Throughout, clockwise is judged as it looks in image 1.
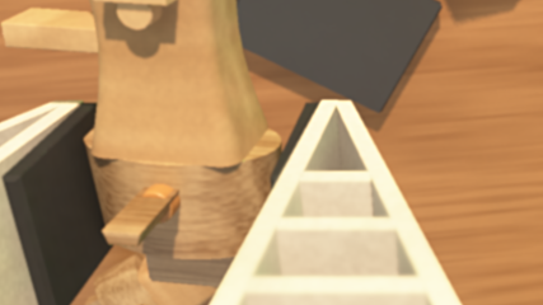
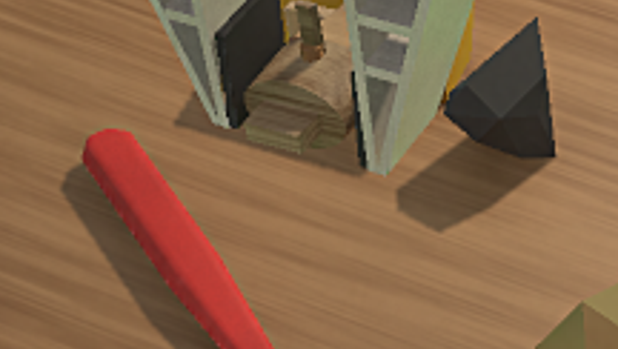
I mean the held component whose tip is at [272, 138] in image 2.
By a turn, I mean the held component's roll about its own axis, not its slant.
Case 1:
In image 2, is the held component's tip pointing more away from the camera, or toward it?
Toward
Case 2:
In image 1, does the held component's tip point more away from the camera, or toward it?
Away
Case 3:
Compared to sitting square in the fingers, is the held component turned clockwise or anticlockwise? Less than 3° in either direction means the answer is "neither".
Clockwise
